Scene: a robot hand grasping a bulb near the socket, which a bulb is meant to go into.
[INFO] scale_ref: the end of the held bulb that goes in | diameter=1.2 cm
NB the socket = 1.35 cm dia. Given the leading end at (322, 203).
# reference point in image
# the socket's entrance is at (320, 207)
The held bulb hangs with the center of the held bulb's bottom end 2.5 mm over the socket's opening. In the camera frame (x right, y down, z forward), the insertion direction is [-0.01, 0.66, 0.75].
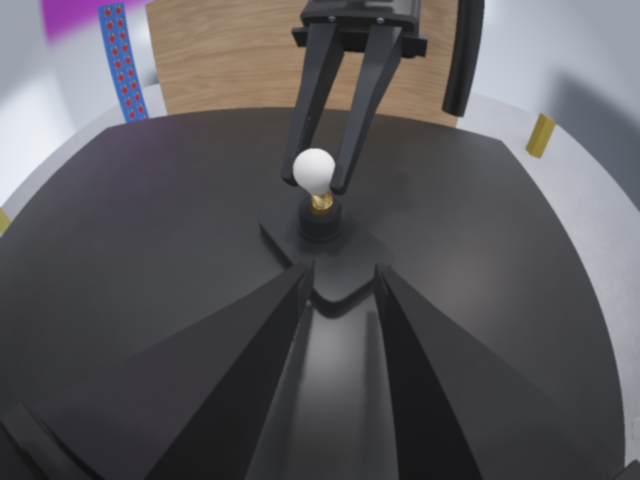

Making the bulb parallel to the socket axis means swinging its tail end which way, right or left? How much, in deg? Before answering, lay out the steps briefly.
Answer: Leading end at (322, 203)
30 mm back along its center line: (312, 163)
If it were straight, that would be at (323, 160)
The difference has a component of 10.8 px left
At about 1.88 px/mm, that's 10.8 / 1.88 = 5.7 mm
Its tail end leans asin(5.7 / 30) = 11° that way, so its leading end points right
Answer: 11 degrees right
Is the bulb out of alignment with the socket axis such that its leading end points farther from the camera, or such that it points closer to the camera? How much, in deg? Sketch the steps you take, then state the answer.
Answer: If it were straight, the bulb would be seen about 50° from end-on
It's seen about 46° from end-on
Its tail end leans 50 - 46 = 4° closer to the camera, so its leading end points farther from the camera
Answer: 4 degrees farther
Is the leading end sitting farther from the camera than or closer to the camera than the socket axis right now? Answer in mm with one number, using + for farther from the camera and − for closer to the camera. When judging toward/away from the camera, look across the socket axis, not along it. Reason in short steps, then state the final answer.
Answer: Leading end at (322, 203), socket at (320, 207)
Gap along the axis ≈ 2.5 mm
Pushed straight in, it lands at (322, 206)
Its miss has a component of 1.6 px farther from the camera
Scale that way ≈ 1.07 px/mm
Offset = 1.6 / 1.07 = 1.5 mm
Answer: 1.5
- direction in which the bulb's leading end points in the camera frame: [0.18, 0.59, 0.79]
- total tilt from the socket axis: 12 degrees
